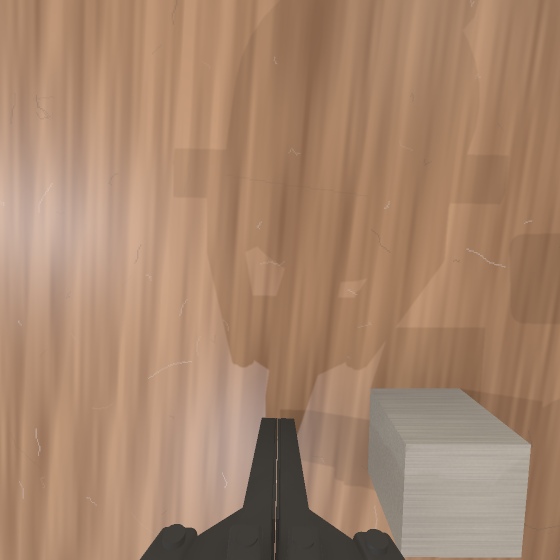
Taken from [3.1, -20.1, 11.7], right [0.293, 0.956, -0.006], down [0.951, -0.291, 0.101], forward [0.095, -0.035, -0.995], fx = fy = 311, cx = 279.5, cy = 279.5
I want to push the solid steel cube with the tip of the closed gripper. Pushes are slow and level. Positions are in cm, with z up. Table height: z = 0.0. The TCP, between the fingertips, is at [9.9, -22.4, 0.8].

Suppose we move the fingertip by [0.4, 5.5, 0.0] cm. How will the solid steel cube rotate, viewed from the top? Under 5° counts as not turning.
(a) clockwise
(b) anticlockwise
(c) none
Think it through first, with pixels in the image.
The push goes from [277, 442] to [423, 412].
In the image, it goes mostly right.
The center of mass is at [434, 460]. Projected to the push's height, it's at [422, 443].
The push's line passes above the center of mass.
Pushing right, above the center of mass, turns it clockwise.
Answer: a
